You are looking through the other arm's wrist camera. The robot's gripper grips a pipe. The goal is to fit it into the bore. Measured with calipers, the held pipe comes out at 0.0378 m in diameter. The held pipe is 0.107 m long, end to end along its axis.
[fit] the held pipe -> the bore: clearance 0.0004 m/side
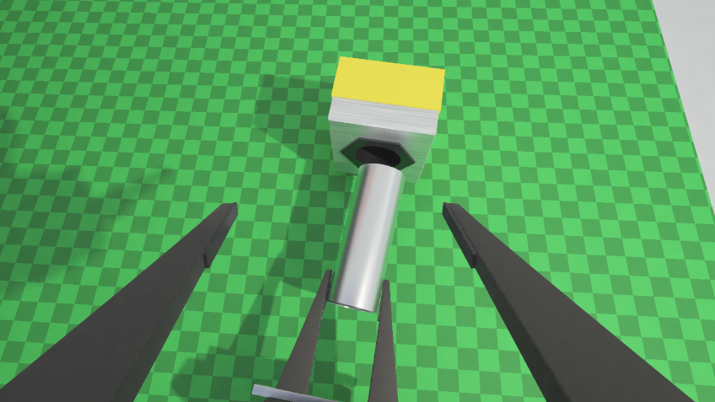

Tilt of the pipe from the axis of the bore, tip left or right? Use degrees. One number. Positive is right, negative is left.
4

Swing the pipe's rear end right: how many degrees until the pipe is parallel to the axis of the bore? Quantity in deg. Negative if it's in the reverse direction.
4

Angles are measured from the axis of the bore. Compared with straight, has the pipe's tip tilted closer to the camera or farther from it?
Closer to the camera.

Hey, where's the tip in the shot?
(382, 173)

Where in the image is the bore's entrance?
(377, 157)

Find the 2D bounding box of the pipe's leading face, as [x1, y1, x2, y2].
[359, 163, 405, 182]

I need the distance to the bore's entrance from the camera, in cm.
33.3 cm

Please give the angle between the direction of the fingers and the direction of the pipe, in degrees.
6°

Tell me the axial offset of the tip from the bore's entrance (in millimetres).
13 mm

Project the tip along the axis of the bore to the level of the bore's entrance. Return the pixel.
(384, 158)
